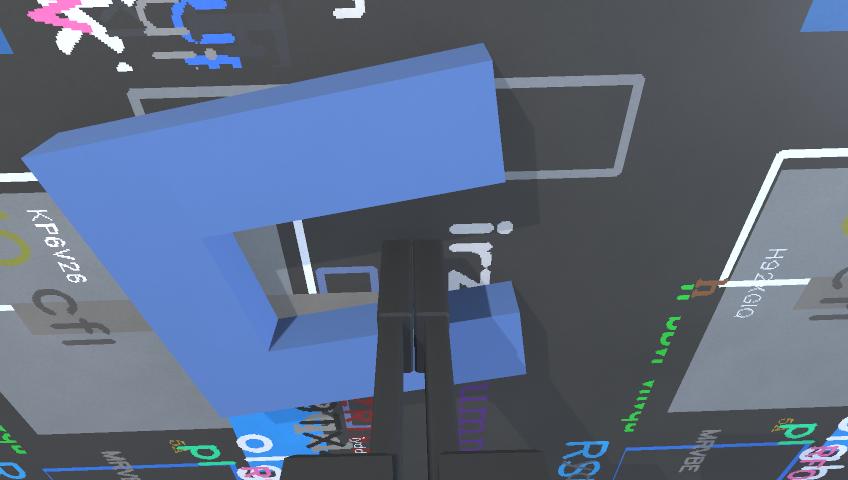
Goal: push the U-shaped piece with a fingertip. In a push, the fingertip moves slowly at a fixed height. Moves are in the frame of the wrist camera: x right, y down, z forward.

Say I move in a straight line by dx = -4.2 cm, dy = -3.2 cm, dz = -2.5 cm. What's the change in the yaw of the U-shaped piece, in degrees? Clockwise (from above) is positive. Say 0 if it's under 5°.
-31
